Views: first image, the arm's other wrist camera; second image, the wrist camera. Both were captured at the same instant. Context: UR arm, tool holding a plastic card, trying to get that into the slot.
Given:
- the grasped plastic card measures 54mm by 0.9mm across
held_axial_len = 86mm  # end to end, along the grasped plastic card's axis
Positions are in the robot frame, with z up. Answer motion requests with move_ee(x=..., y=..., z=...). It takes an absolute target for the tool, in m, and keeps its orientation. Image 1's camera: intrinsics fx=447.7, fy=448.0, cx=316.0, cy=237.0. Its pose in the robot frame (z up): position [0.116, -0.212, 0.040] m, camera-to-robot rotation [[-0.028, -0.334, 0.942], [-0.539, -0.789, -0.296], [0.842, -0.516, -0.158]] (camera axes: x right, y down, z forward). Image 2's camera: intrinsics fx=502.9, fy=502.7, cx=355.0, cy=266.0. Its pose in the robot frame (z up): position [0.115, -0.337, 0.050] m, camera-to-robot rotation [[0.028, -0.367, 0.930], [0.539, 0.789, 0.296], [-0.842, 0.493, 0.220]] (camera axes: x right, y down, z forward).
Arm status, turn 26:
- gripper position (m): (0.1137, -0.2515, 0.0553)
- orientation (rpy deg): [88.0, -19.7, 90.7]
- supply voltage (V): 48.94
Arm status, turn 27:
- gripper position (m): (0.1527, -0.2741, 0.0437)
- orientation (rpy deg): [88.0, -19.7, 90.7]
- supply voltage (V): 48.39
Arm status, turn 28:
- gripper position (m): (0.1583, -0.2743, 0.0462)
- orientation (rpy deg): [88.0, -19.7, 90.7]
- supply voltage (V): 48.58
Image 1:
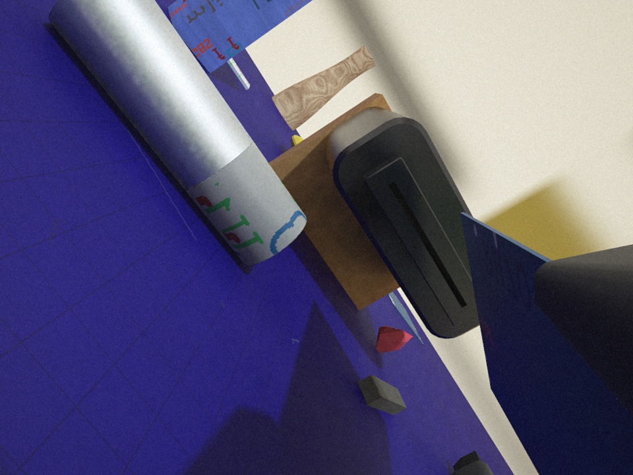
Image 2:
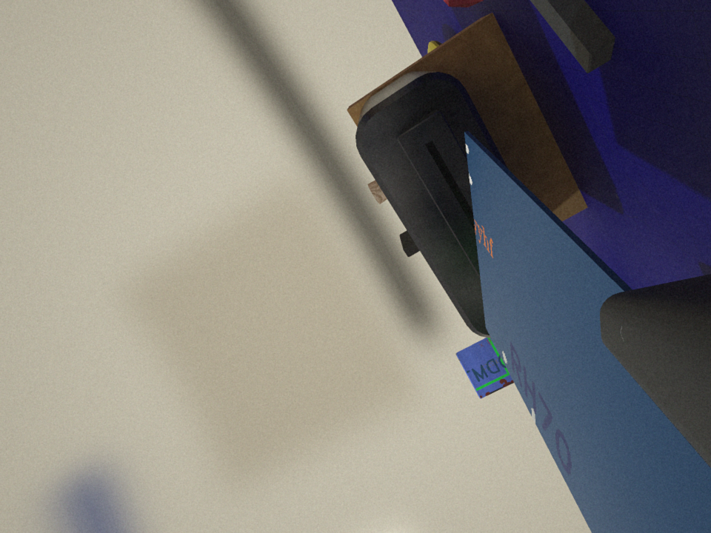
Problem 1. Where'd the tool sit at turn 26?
(0.1137, -0.2515, 0.0553)
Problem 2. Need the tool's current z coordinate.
0.0462 m
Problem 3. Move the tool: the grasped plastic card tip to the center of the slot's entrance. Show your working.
Now at (0.1583, -0.2743, 0.0462)
Move by (0.0321, 0.0071, -0.0022)
x: 0.1583 + 0.0321 = 0.1904
y: -0.2743 + 0.0071 = -0.2672
z: 0.0462 - 0.0022 = 0.0440
Answer: move_ee(x=0.1904, y=-0.2672, z=0.0440)
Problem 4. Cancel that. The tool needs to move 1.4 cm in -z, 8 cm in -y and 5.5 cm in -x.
move_ee(x=0.1033, y=-0.3543, z=0.0322)
